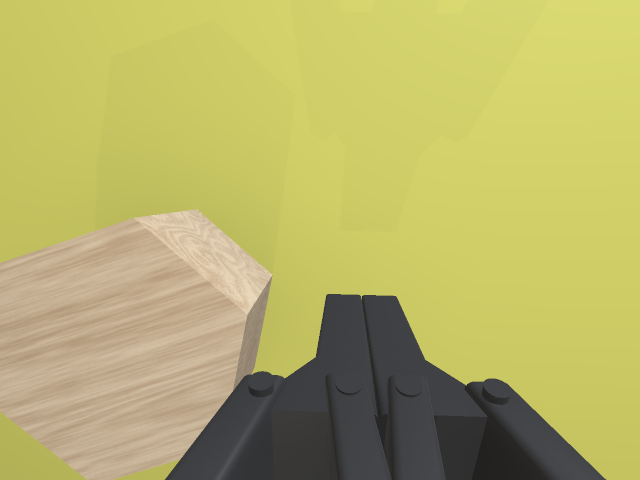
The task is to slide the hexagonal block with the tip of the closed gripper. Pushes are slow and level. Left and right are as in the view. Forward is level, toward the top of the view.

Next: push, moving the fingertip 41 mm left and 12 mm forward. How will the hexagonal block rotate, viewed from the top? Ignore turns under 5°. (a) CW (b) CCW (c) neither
b

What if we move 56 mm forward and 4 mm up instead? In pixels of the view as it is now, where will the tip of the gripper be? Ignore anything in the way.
[363, 105]

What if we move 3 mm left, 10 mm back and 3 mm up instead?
[349, 367]

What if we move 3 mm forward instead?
[359, 317]
